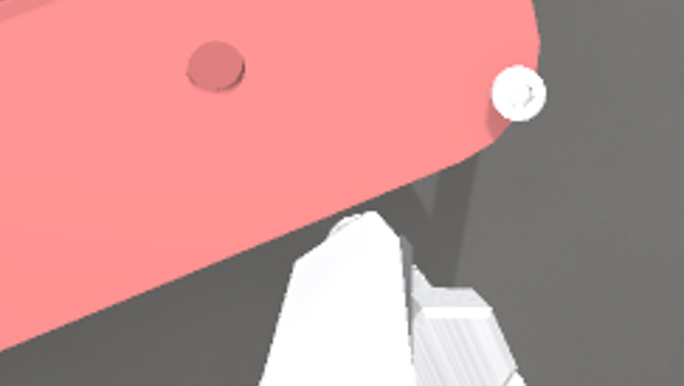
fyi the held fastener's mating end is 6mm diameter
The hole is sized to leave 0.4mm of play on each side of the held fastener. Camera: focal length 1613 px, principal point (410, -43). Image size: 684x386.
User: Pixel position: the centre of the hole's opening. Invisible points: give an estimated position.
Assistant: (216, 69)
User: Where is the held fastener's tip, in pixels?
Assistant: (355, 245)
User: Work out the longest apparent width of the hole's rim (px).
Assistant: 58 px
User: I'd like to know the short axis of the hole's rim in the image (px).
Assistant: 55 px
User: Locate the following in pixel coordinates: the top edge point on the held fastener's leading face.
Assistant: (355, 214)
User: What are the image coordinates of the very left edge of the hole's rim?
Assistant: (187, 70)
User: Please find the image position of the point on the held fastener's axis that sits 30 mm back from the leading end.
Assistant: (446, 364)
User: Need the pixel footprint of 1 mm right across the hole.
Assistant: 8.5
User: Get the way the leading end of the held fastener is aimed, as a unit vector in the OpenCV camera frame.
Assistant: [-0.26, -0.13, 0.96]
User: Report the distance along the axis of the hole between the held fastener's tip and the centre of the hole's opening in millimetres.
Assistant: Unclear from nearly end-on: about 32 to 53 mm. A look from the side would help.
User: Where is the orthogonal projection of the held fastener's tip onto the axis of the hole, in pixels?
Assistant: (237, 172)
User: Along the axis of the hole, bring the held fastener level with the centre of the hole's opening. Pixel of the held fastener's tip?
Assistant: (307, 127)
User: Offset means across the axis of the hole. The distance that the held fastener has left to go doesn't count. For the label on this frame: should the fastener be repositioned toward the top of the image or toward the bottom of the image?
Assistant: Top
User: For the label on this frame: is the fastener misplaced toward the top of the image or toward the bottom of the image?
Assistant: Bottom
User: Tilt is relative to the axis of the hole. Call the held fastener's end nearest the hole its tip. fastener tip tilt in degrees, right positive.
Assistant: -6
